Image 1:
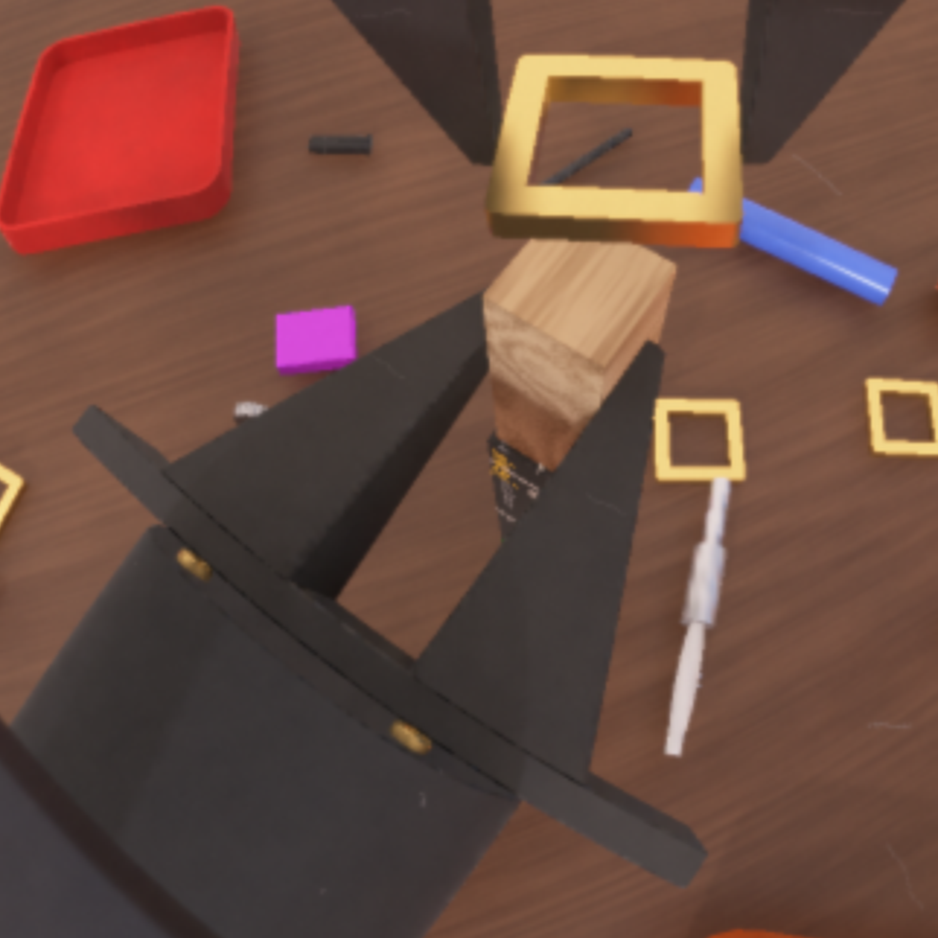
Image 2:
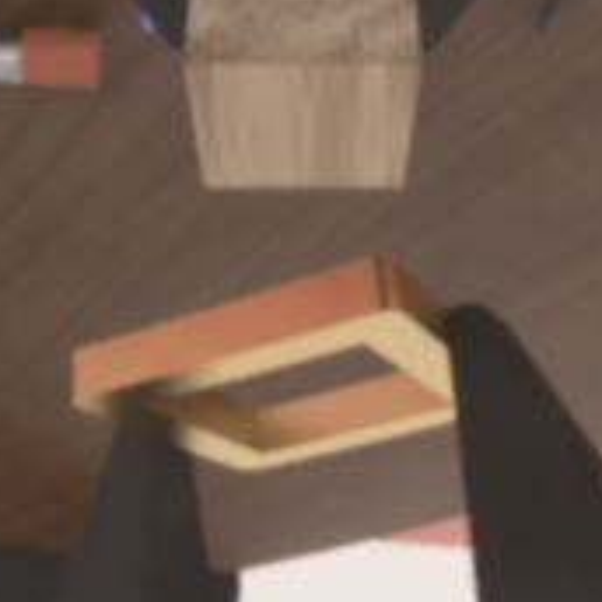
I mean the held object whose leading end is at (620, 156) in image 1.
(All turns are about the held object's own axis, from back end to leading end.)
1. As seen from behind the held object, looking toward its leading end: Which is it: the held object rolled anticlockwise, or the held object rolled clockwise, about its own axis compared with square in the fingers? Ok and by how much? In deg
Clockwise, 4°
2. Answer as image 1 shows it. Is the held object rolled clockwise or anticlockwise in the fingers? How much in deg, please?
Clockwise, 4°
